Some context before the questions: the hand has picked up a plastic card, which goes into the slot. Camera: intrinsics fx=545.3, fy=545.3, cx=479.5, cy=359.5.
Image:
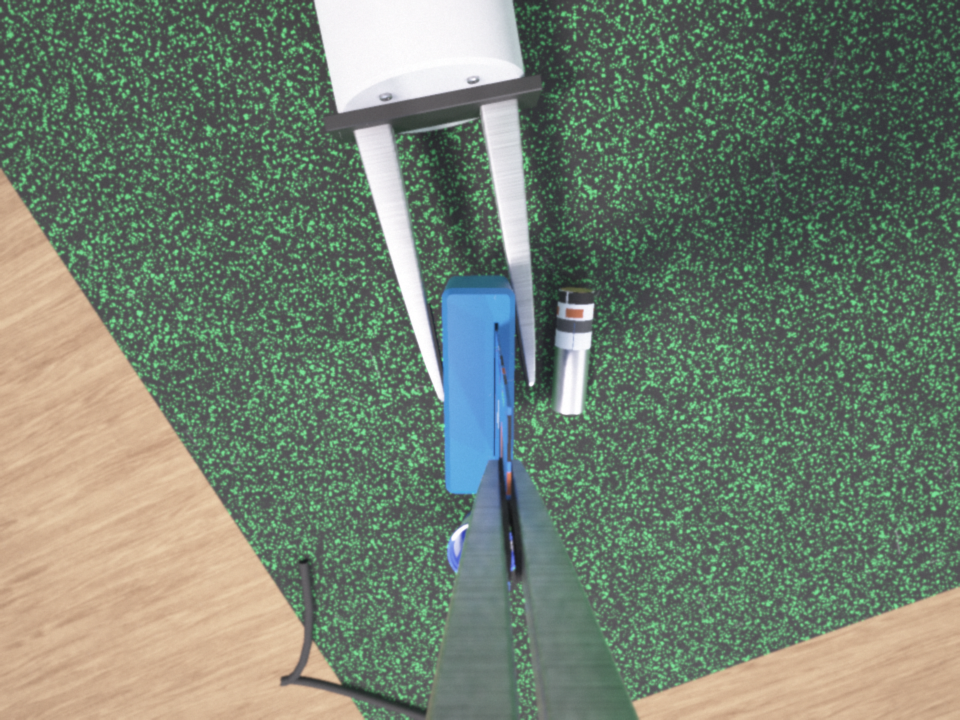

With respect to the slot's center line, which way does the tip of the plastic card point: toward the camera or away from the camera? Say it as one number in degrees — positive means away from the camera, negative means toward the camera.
0

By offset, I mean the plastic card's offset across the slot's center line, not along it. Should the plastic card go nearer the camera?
Yes
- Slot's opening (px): [496, 391]
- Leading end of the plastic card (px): [496, 397]
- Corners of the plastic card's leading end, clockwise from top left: [495, 332], [497, 332], [497, 458], [494, 458]
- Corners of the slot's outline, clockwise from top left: [494, 324], [498, 324], [497, 453], [493, 453]
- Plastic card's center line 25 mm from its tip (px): [498, 420]
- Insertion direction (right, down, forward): [-0.01, -0.26, 0.97]
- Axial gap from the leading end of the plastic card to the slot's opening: 2.5 mm
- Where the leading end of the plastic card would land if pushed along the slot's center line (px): [496, 395]
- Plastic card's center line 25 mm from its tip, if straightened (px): [498, 420]
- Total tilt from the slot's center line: 0°
